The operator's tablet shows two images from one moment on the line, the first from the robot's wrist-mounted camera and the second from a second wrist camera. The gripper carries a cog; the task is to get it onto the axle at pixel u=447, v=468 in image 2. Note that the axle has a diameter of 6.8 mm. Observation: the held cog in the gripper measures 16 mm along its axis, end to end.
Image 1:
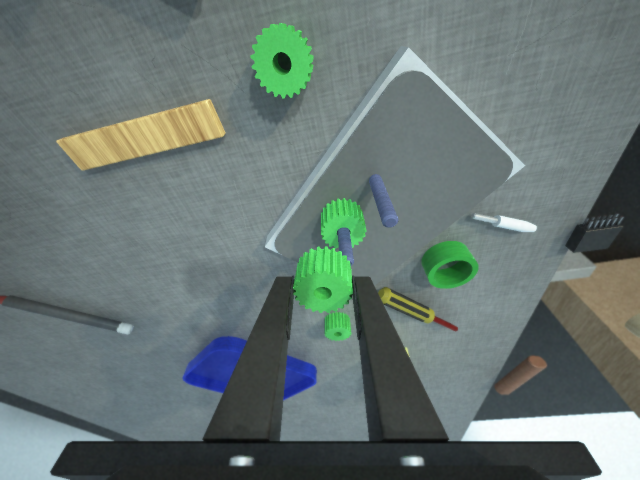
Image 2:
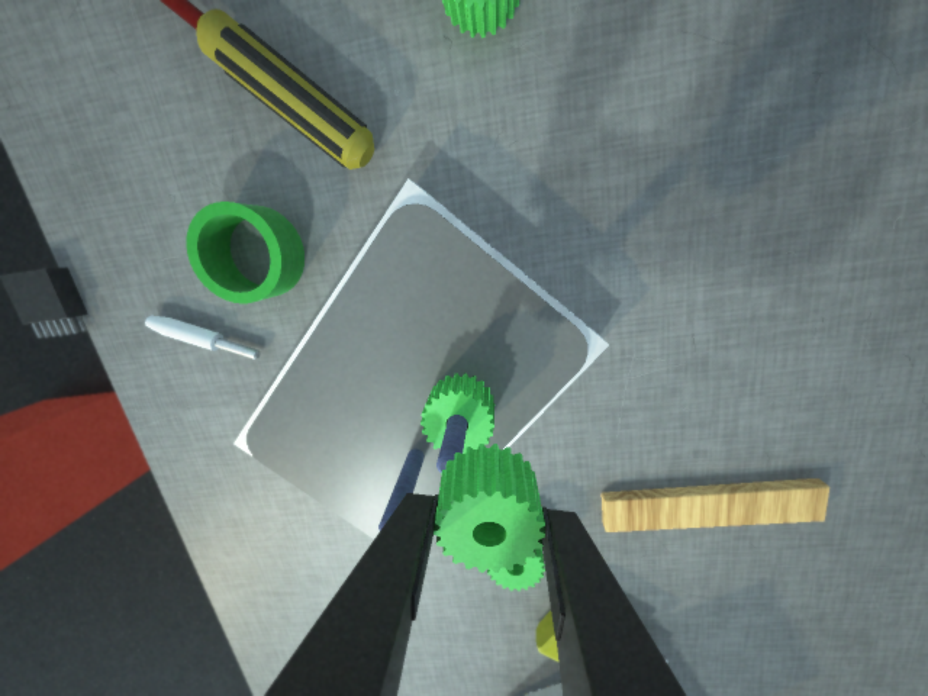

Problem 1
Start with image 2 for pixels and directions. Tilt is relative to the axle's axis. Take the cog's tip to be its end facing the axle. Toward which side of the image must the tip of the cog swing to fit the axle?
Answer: Right
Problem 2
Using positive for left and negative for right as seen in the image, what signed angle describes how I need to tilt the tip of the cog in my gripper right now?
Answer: -3°
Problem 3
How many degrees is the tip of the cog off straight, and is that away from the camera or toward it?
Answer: 5°, toward the camera
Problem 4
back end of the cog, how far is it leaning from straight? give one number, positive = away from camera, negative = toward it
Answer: +5°
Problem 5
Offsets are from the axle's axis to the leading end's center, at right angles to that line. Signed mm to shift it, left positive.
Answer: 11 mm
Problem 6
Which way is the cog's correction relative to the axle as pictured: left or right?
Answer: Left
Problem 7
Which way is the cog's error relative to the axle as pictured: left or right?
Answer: Right
